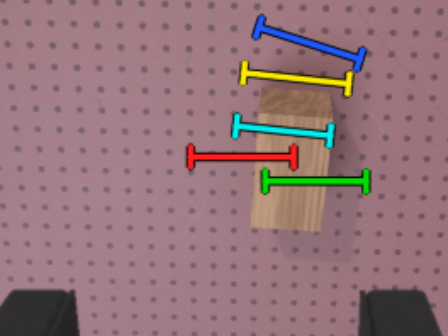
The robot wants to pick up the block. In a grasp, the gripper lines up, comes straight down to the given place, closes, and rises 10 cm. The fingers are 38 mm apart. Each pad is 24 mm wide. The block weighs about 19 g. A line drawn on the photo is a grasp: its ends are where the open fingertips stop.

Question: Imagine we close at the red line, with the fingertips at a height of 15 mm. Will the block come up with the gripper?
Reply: No
